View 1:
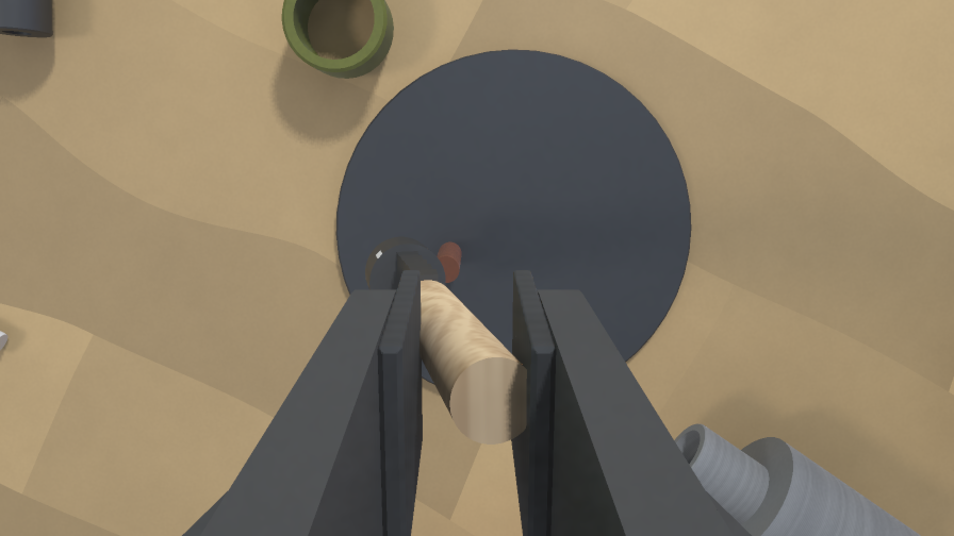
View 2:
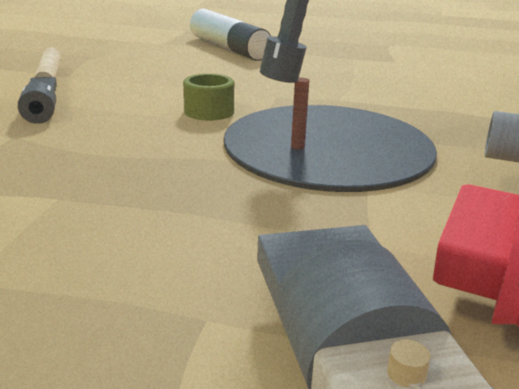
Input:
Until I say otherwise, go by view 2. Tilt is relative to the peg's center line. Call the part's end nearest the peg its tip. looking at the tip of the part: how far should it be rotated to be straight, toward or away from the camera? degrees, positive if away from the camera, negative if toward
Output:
+3°
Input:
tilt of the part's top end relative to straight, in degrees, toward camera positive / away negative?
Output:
-3°
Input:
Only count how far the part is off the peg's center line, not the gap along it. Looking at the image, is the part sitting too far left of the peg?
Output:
Yes
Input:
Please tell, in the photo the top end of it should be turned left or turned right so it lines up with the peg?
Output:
left
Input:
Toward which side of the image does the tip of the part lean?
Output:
Left
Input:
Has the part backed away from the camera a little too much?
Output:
No
